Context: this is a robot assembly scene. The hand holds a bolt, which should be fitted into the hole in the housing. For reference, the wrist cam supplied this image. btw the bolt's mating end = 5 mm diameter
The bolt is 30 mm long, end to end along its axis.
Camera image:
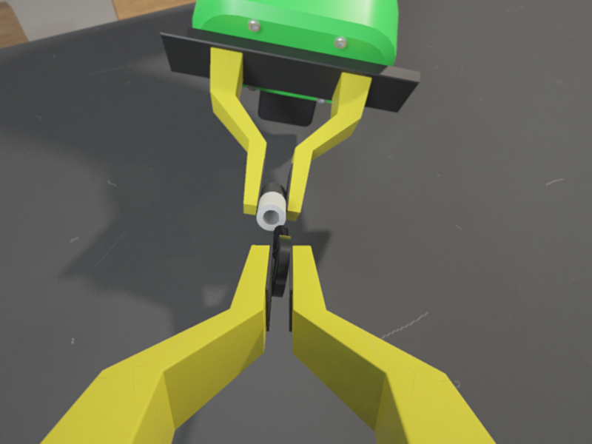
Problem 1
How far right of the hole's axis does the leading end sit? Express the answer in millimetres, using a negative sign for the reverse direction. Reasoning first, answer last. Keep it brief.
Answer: Leading end at x=281, y=231, hole at x=271, y=217
Gap along the axis ≈ 8.9 mm
Pushed straight in, it lands at x=281, y=219
Its miss has a component of 10.3 px right
Scale that way ≈ 2.84 px/mm
Offset = 10.3 / 2.84 = 3.6 mm
=> 3.6
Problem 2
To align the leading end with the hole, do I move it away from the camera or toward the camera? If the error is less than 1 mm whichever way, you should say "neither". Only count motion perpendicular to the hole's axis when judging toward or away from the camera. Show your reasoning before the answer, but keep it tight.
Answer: Leading end at x=281, y=231, hole at x=271, y=217
Gap along the axis ≈ 8.9 mm
Pushed straight in, it lands at x=281, y=219
Its miss has a component of 0.9 px away from the camera
Scale that way ≈ 2.56 px/mm
Offset = 0.9 / 2.56 = 0.4 mm
=> neither
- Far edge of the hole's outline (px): x=270, y=225
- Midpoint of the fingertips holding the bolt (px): x=281, y=265
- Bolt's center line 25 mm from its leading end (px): x=280, y=273
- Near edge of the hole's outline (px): x=271, y=210
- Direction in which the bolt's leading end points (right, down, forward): [-0.02, -0.46, 0.89]
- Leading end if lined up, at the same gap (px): x=270, y=229
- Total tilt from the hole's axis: 1°
